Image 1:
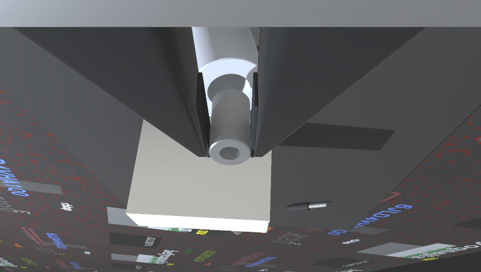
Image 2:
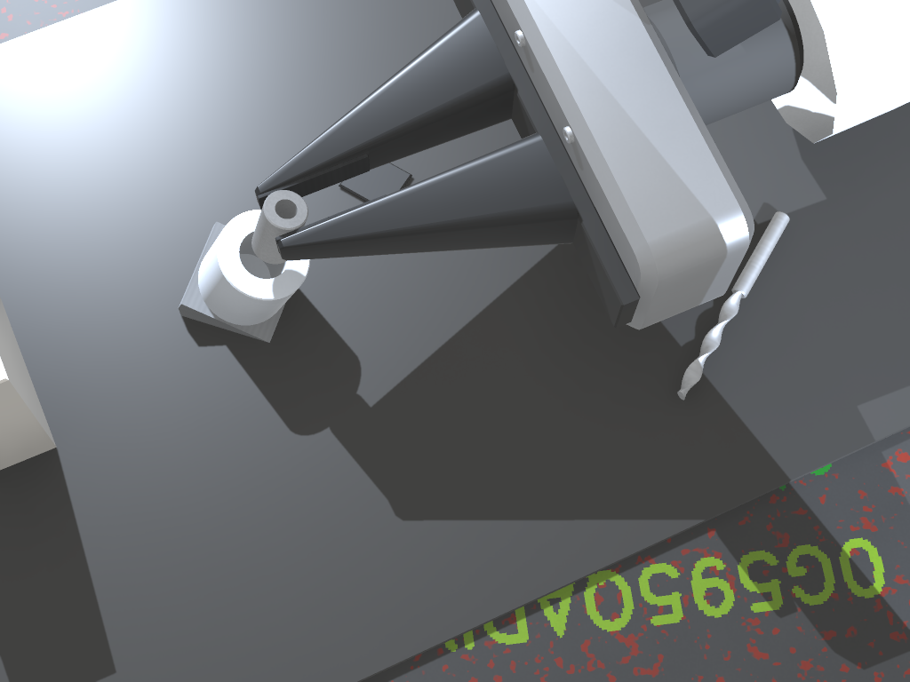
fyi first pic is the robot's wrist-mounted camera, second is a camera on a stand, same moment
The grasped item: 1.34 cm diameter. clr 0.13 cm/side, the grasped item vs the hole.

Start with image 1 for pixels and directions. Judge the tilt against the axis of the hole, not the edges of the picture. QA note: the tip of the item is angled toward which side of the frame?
Right

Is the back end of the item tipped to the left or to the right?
left

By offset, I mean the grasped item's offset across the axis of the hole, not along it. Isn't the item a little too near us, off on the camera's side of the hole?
Yes

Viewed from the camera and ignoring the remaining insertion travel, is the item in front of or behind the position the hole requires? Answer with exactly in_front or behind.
in_front

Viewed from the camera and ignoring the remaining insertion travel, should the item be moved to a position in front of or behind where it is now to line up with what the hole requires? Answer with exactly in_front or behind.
behind
